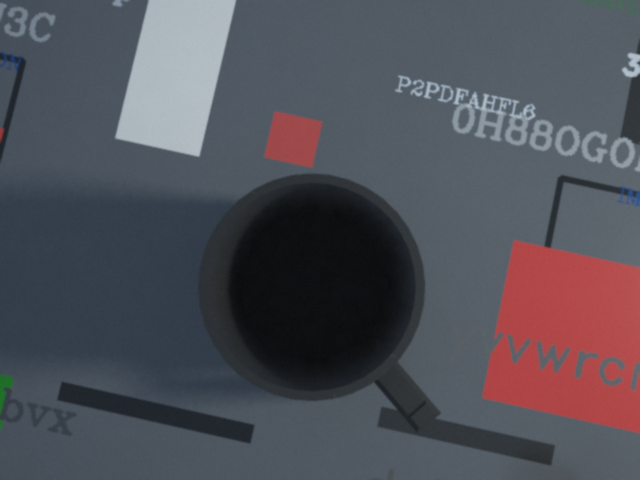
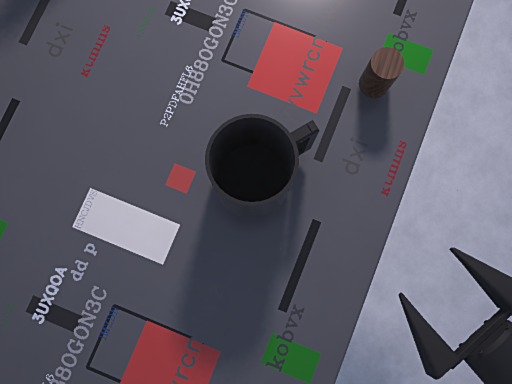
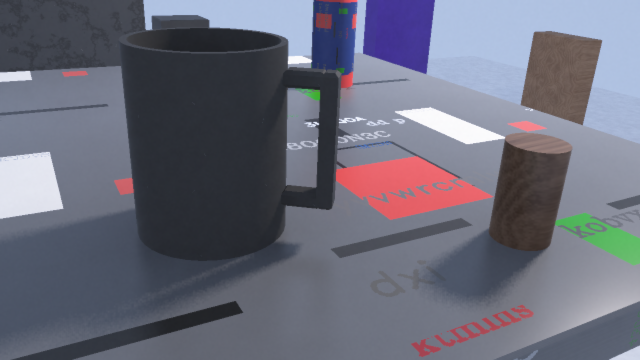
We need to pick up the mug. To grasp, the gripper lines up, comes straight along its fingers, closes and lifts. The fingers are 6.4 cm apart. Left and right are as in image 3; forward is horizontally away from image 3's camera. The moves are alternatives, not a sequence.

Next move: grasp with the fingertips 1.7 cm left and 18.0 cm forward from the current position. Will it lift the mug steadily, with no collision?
No

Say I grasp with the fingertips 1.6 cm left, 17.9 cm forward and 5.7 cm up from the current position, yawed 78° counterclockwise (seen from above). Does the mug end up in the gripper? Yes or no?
No

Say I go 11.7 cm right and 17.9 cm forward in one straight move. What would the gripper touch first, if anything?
Nothing

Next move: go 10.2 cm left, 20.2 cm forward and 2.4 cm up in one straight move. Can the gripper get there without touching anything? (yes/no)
no
